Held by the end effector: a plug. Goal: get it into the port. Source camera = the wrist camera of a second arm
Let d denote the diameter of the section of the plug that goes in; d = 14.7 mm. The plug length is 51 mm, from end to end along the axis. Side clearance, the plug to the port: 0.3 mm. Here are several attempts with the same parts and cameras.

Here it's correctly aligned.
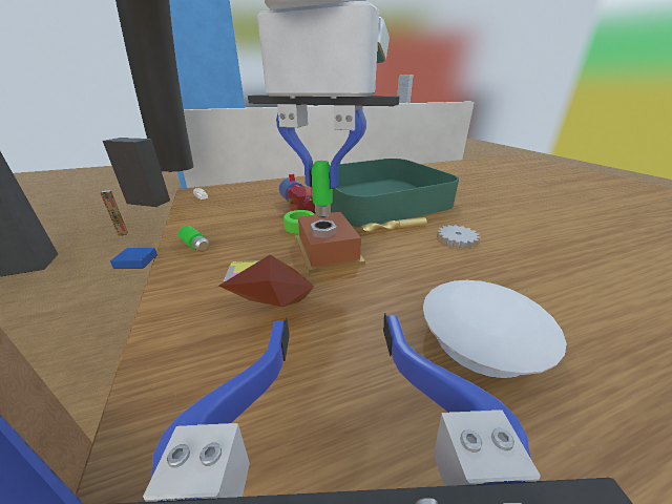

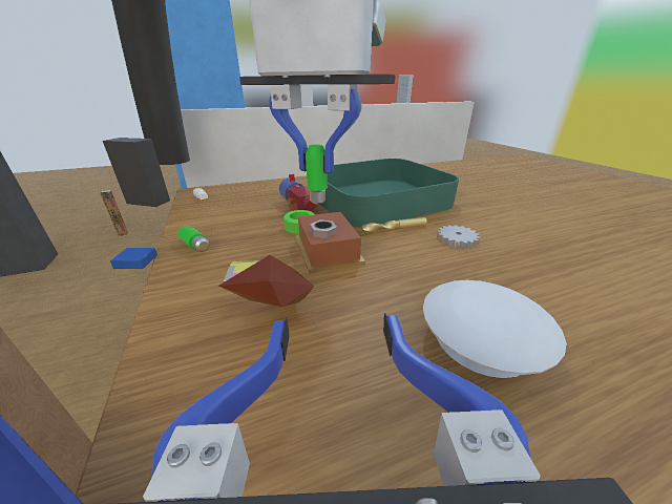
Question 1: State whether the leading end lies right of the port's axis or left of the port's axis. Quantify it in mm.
Left, 4.4 mm

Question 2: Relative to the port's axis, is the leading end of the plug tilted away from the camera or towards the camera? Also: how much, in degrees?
0 degrees

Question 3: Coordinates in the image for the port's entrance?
(323, 225)

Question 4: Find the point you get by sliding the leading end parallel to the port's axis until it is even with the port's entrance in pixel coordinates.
(318, 224)

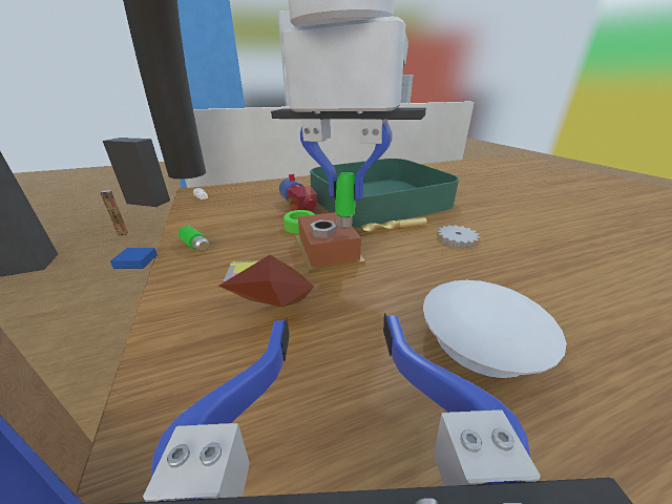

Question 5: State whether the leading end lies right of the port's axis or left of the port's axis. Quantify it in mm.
Right, 20.1 mm

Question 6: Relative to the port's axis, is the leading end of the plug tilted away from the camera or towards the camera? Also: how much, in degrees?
Towards, 2 degrees

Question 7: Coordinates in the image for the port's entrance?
(323, 225)

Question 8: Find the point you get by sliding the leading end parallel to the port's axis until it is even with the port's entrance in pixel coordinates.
(344, 227)

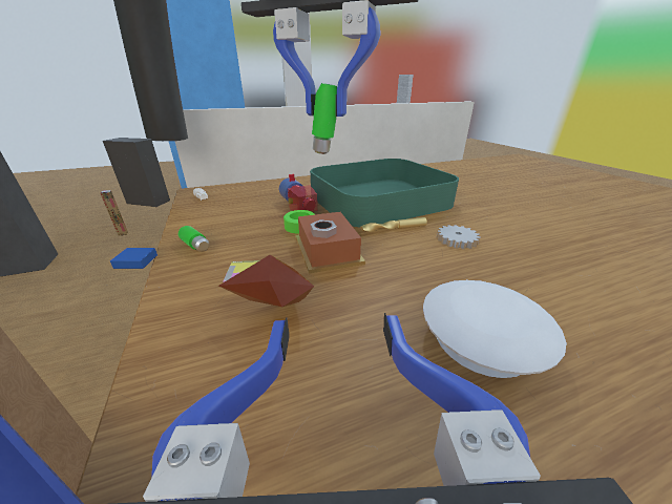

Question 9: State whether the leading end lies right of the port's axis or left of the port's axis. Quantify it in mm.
Left, 0.4 mm

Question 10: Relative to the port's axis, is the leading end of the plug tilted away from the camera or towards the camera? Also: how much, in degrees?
Away, 4 degrees

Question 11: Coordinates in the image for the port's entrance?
(323, 225)

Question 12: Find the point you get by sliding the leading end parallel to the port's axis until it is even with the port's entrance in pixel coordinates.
(322, 226)

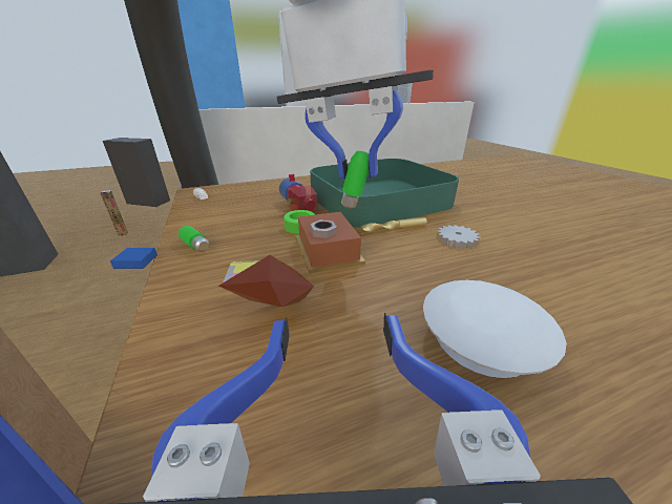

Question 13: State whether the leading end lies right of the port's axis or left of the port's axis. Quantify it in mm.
Right, 24.1 mm

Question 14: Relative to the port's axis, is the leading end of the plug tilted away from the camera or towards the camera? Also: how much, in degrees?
Away, 2 degrees

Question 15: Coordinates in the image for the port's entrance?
(323, 225)

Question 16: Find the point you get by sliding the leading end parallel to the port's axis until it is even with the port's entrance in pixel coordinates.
(347, 224)

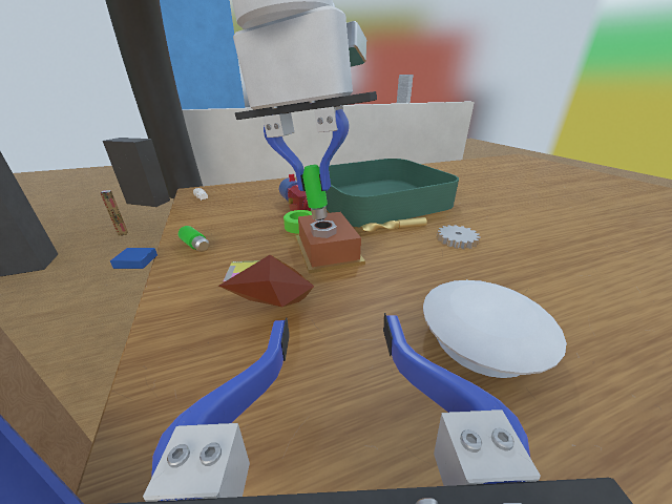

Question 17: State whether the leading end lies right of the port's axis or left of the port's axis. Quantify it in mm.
Left, 2.9 mm

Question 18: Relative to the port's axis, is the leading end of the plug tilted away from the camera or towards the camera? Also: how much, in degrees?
Towards, 3 degrees

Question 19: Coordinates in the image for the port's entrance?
(323, 225)

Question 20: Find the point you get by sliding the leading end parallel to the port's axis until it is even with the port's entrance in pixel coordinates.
(320, 223)

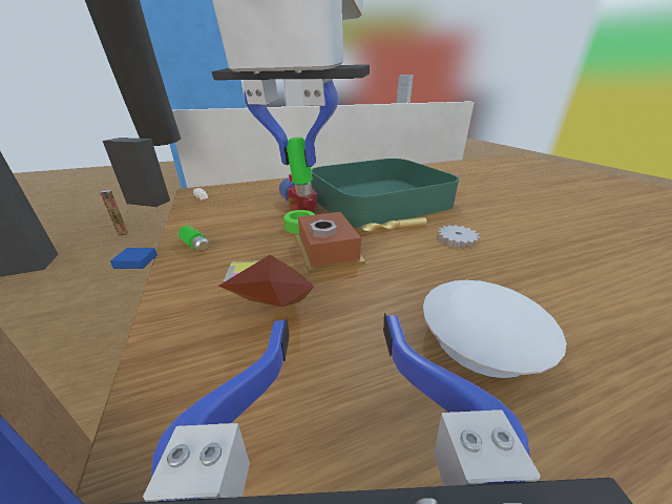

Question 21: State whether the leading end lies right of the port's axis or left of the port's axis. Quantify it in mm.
Left, 16.5 mm

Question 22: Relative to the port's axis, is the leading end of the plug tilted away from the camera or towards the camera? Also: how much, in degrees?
Away, 1 degree

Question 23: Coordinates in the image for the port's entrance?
(323, 225)

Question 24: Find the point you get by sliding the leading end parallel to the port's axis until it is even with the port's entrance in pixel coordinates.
(306, 223)

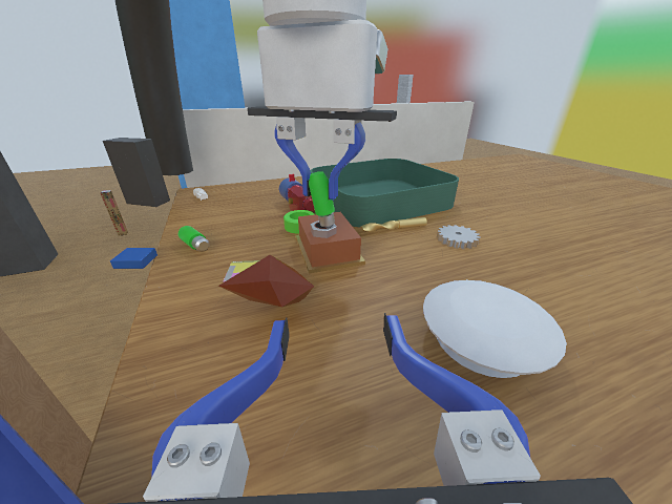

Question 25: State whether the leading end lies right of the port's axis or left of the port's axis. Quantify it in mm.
Right, 4.6 mm

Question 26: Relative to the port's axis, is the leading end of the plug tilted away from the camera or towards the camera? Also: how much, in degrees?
Towards, 2 degrees

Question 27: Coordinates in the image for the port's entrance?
(323, 225)

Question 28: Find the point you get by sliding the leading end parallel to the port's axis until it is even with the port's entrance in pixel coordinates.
(328, 226)
